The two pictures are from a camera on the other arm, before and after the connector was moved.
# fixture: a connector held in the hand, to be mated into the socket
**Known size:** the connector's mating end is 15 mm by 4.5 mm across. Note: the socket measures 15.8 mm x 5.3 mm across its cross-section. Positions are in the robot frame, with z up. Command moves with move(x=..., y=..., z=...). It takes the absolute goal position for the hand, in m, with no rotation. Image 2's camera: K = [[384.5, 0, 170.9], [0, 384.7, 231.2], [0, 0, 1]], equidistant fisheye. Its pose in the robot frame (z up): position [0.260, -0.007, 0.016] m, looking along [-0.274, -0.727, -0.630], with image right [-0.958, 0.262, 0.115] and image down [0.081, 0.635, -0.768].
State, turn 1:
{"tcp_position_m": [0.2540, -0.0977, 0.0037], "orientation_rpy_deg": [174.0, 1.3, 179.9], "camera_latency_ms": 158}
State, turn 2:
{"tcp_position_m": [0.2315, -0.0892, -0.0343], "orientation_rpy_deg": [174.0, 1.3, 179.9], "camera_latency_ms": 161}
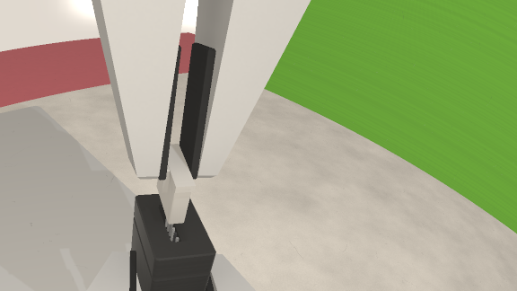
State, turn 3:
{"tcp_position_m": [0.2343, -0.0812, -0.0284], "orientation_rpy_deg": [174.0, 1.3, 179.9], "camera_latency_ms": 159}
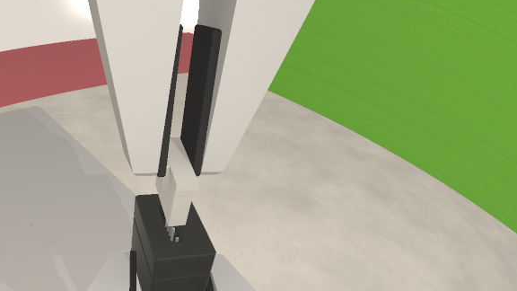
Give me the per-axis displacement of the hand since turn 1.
[-0.0197, 0.0165, -0.0321]

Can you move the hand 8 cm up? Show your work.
Now at [0.2343, -0.0812, -0.0284]
Move by [0.0000, 0.0000, 0.0800]
x: 0.2343 + 0.0000 = 0.2343
y: -0.0812 + 0.0000 = -0.0812
z: -0.0284 + 0.0800 = 0.0516
=> move(x=0.2343, y=-0.0812, z=0.0516)
